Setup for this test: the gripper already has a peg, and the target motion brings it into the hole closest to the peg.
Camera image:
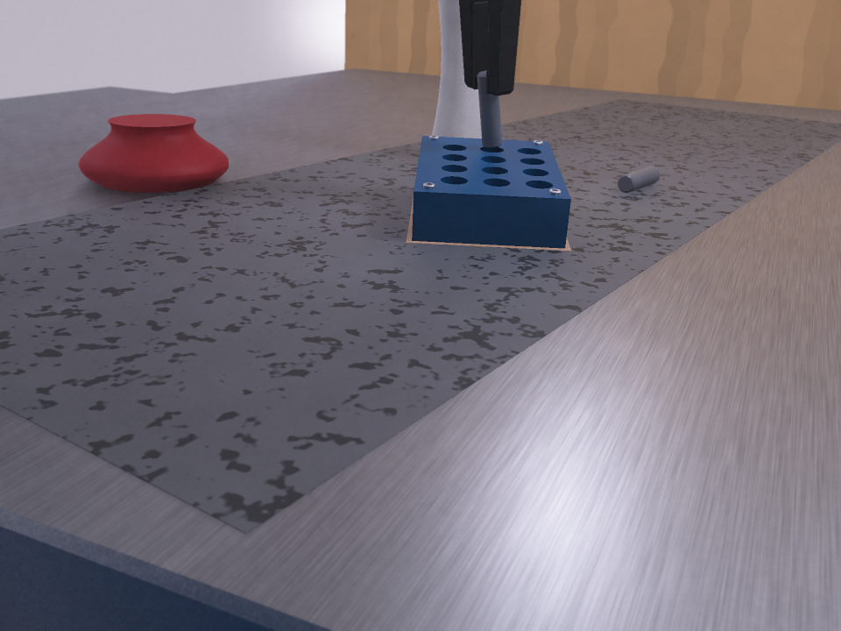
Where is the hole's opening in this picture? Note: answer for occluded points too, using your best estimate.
(492, 149)
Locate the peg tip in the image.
(492, 145)
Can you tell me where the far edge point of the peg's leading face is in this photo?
(492, 142)
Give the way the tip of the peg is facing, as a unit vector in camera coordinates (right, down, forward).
[0.11, 0.87, 0.48]
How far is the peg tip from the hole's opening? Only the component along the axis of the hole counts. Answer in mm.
1.8 mm
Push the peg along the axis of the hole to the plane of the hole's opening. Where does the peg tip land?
(492, 149)
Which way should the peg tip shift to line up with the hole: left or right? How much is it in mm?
0.0 mm
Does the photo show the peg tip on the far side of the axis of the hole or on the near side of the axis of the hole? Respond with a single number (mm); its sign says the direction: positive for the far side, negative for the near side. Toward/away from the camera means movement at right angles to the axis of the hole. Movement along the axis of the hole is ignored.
0.0
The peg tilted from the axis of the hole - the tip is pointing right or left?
right
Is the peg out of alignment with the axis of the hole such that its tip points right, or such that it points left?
right
